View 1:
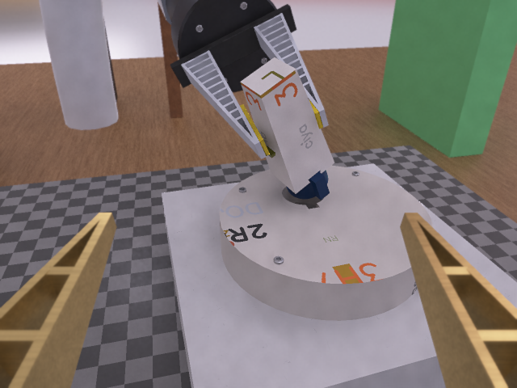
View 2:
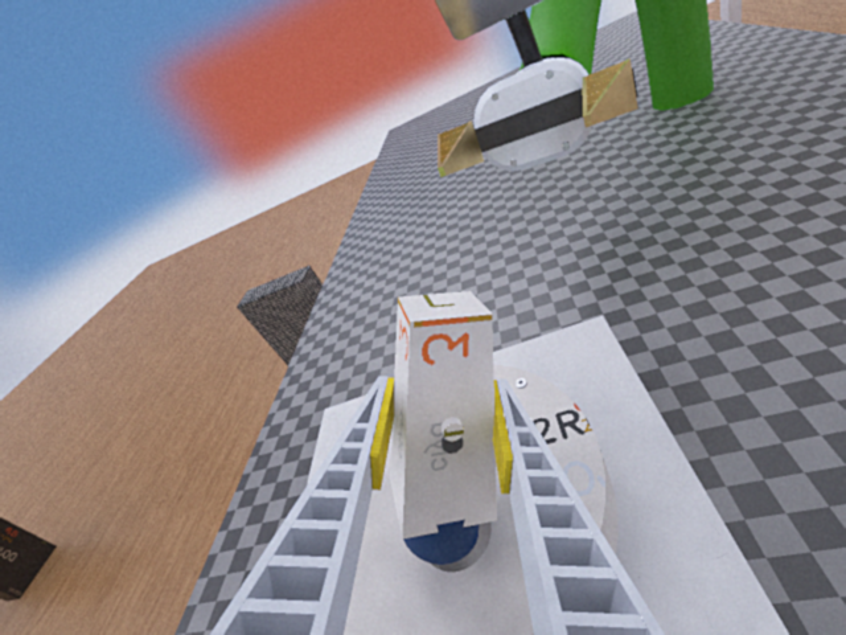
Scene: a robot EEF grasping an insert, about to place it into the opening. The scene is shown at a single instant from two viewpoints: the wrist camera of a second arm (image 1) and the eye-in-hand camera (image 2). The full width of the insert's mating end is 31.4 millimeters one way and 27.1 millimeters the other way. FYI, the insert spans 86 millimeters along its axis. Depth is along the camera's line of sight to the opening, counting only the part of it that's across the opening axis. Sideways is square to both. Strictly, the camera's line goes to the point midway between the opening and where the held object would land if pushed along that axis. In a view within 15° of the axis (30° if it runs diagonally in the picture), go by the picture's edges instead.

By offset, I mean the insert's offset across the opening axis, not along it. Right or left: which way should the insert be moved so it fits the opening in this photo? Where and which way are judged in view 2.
right
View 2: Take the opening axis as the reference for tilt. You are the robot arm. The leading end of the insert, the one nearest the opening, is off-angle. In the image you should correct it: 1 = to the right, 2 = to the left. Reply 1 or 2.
1
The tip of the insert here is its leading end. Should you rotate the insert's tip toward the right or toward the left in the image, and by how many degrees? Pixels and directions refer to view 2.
Toward the right, 27°
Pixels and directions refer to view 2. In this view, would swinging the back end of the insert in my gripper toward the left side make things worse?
No
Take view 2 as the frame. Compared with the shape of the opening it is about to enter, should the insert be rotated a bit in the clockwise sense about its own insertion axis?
Yes
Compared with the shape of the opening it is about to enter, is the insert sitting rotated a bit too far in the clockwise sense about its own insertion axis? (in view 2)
No
